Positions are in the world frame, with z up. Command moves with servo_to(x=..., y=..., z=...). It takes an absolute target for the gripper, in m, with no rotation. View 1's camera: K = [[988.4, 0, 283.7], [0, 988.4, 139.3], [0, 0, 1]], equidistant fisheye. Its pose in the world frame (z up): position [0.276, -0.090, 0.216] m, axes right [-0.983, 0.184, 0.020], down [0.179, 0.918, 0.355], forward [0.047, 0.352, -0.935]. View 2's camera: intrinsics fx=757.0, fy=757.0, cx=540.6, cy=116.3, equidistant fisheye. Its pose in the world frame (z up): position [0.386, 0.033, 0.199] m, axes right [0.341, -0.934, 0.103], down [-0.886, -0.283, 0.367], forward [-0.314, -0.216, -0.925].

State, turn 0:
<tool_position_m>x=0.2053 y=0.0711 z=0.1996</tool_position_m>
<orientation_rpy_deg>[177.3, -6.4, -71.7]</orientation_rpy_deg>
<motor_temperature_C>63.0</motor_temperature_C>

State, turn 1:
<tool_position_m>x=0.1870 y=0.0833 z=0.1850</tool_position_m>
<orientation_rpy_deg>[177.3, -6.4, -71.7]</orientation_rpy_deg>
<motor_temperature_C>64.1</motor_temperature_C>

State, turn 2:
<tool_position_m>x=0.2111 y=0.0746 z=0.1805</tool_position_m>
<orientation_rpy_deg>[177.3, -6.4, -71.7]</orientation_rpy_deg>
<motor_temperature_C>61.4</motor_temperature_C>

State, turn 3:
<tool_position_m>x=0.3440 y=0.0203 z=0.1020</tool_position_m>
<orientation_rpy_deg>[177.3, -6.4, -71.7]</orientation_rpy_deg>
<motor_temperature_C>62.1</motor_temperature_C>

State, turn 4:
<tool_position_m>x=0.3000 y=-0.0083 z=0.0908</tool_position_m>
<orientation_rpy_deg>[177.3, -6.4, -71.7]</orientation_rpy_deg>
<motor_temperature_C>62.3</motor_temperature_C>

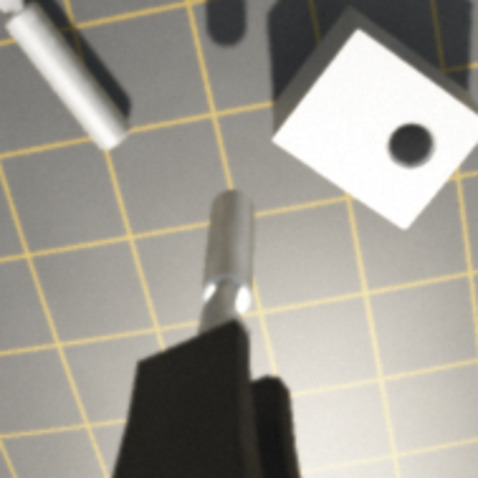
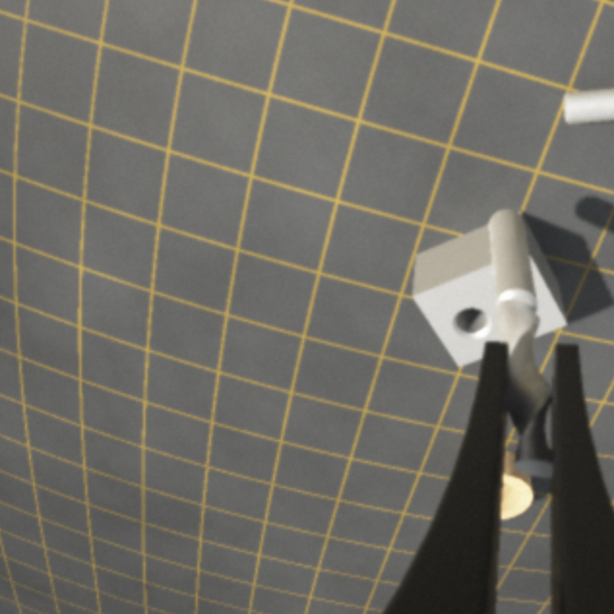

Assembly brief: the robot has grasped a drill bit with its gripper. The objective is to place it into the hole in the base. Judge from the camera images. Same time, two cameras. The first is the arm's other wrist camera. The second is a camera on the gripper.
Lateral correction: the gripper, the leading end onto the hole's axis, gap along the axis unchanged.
servo_to(x=0.2611, y=-0.0116, z=0.0908)
